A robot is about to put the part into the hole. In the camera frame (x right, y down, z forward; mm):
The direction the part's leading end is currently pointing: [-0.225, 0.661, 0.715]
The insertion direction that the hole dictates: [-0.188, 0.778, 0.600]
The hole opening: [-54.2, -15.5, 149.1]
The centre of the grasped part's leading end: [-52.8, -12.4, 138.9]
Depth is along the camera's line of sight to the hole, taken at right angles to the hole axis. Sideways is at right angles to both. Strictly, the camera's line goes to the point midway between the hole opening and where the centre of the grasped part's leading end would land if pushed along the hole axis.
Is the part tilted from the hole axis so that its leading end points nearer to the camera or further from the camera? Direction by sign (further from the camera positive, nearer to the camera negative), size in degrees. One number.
+9.6
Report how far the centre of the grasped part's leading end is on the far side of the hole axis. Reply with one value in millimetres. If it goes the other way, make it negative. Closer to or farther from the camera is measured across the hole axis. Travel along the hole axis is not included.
-9.7
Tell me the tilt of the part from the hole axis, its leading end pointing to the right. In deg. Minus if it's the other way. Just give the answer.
+0.5
